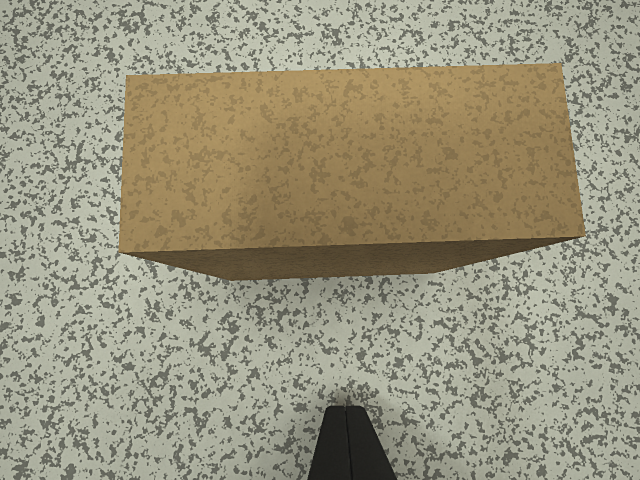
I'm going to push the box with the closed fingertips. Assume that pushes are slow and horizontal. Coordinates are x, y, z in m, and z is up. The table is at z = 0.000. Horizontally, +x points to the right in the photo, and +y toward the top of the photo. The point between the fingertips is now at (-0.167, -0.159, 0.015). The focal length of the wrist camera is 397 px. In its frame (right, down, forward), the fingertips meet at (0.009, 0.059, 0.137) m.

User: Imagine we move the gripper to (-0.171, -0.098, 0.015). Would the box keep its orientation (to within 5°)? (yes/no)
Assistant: yes
